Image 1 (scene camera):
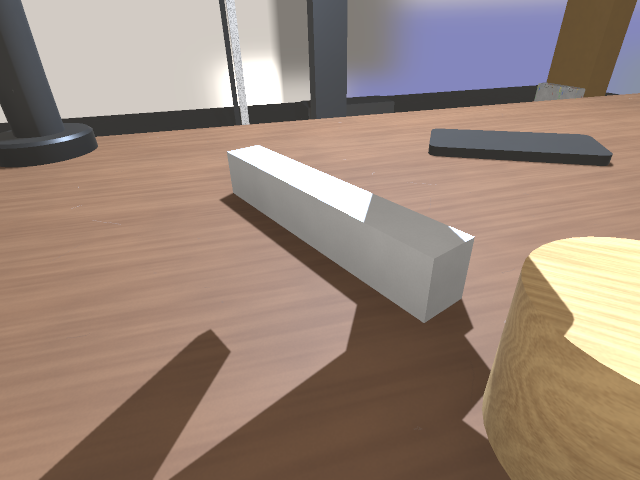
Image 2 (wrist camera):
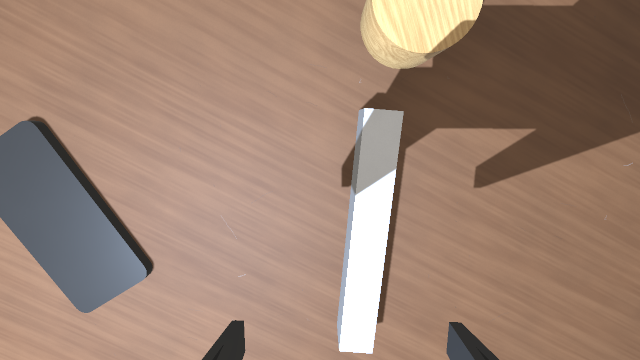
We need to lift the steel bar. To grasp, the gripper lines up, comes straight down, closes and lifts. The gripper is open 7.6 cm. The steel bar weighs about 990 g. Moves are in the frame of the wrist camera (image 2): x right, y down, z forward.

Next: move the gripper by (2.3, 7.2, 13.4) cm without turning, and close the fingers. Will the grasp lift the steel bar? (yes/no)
no
